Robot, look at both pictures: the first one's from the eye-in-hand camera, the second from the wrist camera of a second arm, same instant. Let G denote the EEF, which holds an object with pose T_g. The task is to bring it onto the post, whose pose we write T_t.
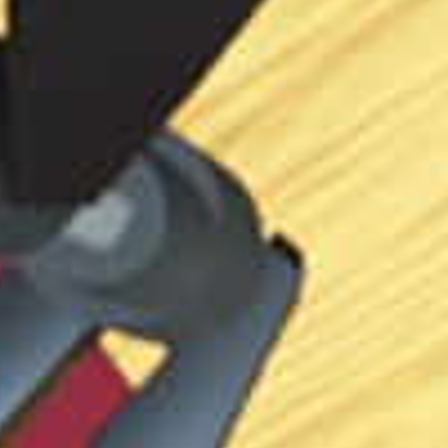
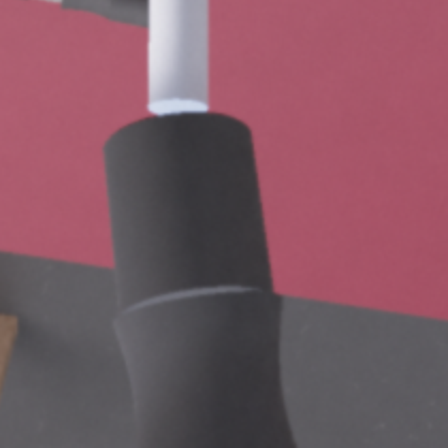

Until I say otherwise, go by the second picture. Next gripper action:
Tilt the object's back end 7° to the left and 8° further from the camera, pivoting on its leading end. Then guide it straight on.
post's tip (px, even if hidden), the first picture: x=171, y=253
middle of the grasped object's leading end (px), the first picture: x=170, y=248
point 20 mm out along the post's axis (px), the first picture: x=162, y=216
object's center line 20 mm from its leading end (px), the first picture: x=108, y=216
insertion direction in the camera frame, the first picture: [0.10, -0.04, 0.99]
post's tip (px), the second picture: x=178, y=108
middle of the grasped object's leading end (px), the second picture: x=177, y=141
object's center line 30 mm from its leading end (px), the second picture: x=212, y=432
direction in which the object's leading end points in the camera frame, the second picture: [-0.13, -0.93, 0.34]
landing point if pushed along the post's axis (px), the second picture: x=177, y=108
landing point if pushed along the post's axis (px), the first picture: x=171, y=254
